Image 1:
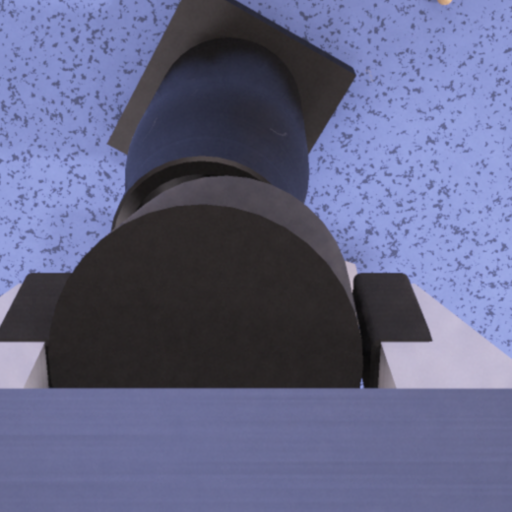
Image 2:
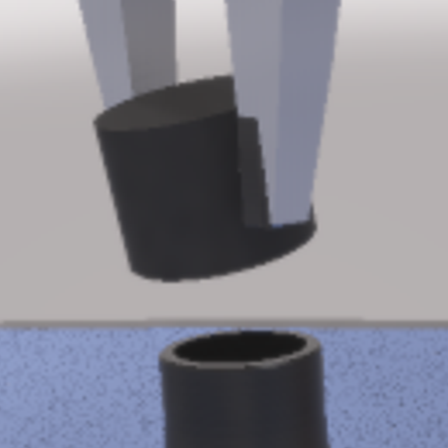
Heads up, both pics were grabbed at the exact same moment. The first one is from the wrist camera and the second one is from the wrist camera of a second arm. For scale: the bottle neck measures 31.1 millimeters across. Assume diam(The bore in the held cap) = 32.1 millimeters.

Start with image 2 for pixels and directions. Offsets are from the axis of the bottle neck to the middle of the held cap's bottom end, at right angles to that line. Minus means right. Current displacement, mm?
1.9 mm

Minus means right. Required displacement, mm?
-1.9 mm

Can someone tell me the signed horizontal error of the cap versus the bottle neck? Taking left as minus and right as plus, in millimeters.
-1.9 mm

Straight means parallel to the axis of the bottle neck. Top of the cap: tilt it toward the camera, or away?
Away

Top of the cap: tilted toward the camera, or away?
Toward

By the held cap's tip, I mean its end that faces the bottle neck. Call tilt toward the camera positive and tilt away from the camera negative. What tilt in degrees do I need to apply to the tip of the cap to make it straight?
+8°

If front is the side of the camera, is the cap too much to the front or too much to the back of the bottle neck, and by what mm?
Too much to the back, 4.1 mm.

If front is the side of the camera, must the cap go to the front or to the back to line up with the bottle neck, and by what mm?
To the front, 4.1 mm.

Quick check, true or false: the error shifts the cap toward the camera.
False

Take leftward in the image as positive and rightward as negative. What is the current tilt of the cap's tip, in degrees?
-8°
